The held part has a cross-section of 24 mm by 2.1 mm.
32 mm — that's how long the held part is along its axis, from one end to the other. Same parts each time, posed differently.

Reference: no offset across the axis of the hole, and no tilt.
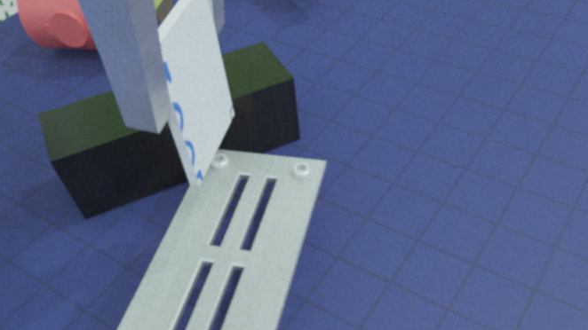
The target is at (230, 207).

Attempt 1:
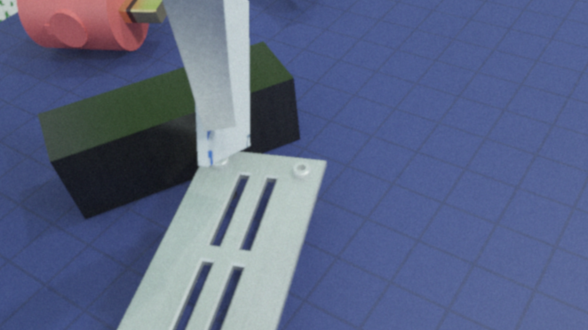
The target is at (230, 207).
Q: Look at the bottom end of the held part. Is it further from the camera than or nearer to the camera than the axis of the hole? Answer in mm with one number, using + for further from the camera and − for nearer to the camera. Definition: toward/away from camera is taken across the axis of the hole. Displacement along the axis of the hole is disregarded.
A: -3.7

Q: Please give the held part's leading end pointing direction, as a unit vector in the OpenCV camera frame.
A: [-0.03, 0.93, 0.37]

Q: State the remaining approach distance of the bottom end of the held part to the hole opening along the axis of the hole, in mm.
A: 20.0 mm

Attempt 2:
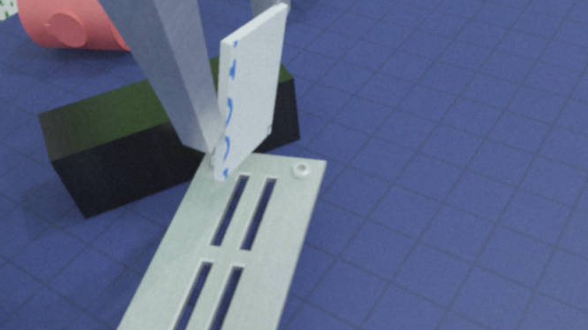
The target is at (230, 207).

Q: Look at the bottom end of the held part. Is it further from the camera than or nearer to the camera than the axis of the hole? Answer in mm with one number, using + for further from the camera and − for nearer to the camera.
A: 1.8

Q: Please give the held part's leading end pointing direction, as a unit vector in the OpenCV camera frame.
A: [-0.17, 0.69, 0.71]

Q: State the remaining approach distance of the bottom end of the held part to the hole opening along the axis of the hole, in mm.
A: 14.3 mm

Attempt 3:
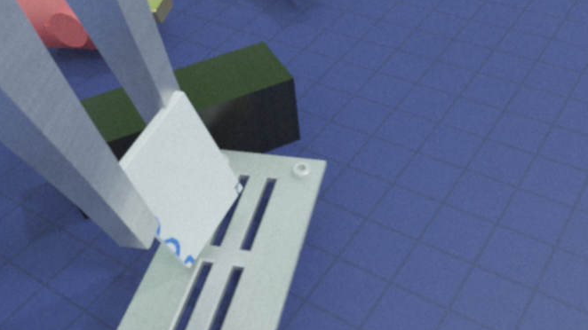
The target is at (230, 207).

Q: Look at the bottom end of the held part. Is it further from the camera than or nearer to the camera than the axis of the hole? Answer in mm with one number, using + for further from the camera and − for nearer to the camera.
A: -7.8

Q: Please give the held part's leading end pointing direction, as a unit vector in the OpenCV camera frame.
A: [0.27, 0.50, 0.82]

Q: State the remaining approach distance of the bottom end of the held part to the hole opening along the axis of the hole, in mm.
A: 3.4 mm

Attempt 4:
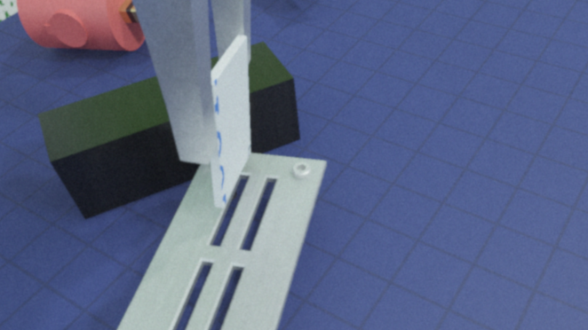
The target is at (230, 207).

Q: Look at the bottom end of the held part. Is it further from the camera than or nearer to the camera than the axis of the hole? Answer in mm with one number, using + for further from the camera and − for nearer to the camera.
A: 5.1

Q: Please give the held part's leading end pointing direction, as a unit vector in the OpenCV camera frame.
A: [-0.05, 0.71, 0.70]

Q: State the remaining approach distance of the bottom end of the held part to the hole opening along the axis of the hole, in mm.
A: 4.6 mm

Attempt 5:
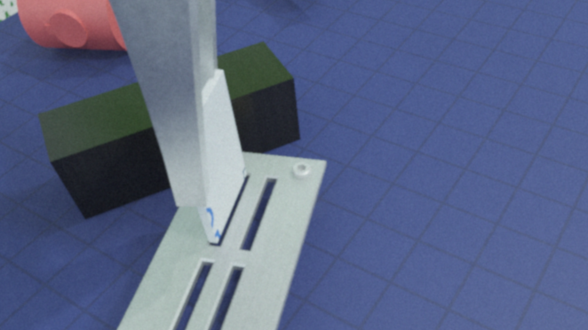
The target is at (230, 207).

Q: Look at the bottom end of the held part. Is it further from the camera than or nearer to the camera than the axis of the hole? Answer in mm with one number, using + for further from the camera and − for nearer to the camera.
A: 0.2

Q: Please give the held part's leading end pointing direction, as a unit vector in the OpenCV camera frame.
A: [0.07, 0.61, 0.79]

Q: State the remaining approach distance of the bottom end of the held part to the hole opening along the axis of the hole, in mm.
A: 0.2 mm

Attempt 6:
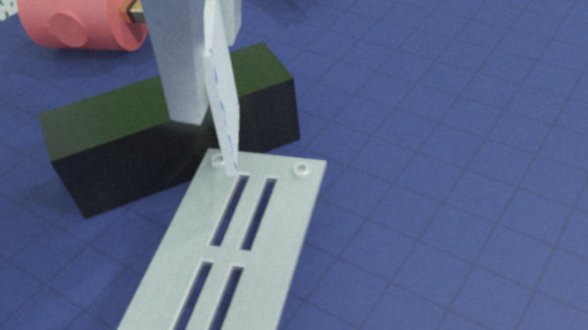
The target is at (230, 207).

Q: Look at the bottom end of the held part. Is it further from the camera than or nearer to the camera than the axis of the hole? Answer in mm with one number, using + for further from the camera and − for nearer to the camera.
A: 8.6

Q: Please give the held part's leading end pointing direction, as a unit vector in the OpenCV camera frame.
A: [0.04, 0.58, 0.81]

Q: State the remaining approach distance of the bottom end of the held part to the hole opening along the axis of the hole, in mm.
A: 13.5 mm

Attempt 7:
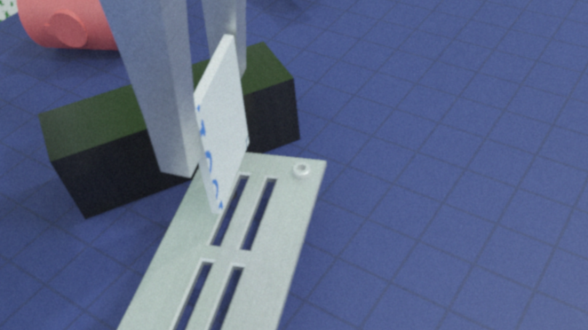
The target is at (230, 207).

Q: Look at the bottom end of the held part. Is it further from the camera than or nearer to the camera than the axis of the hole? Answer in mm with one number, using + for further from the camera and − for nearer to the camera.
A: 3.7

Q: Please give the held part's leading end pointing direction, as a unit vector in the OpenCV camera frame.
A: [0.01, 0.54, 0.84]

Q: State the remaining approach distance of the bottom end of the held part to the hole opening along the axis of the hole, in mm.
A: 6.8 mm
